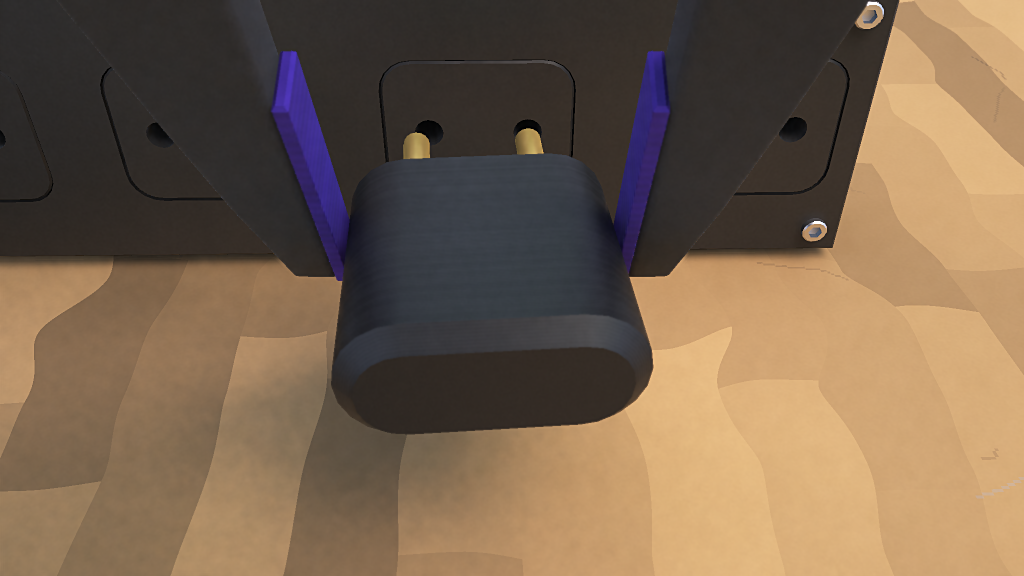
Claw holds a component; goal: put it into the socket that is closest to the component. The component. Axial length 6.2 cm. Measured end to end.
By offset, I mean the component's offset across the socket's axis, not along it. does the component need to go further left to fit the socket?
no
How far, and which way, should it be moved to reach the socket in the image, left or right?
1.1 mm right
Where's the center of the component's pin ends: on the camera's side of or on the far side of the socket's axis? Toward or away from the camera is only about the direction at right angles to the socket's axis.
Camera's side
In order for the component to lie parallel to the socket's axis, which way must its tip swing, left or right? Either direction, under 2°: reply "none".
Right
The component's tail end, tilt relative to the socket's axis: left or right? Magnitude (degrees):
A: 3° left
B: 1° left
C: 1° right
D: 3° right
D
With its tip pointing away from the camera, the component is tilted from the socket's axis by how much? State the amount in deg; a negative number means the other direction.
1
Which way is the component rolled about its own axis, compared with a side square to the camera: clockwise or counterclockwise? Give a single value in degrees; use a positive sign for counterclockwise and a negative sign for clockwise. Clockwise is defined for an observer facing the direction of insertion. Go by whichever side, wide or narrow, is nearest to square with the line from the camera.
-3
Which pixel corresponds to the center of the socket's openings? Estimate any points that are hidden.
(478, 132)
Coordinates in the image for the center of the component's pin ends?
(472, 140)
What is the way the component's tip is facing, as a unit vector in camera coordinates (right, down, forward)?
[-0.08, -0.60, 0.79]
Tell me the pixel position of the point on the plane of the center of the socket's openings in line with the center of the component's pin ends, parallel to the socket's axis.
(473, 94)
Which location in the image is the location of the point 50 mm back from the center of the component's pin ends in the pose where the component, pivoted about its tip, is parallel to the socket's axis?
(465, 331)
